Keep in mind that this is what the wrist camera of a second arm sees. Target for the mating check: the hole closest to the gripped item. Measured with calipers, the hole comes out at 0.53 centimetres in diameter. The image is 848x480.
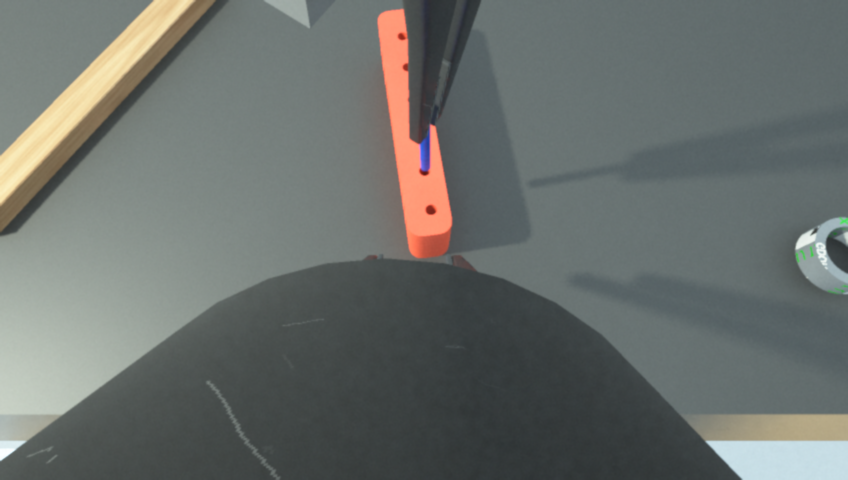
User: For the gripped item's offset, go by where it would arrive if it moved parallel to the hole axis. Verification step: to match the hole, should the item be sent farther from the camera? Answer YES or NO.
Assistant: YES

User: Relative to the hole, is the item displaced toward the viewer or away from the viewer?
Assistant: Toward the viewer

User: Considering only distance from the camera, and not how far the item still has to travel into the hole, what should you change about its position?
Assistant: Move it farther from the camera
